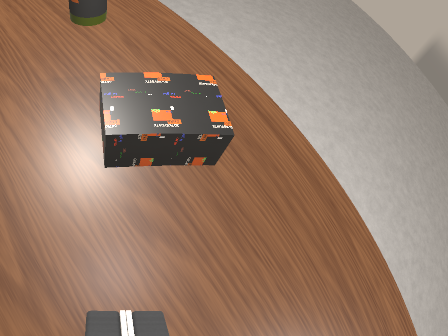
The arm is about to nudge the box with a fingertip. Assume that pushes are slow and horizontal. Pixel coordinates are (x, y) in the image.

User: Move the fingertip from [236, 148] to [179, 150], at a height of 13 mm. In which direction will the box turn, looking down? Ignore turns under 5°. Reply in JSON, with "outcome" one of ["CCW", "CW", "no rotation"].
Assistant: {"outcome": "CW"}
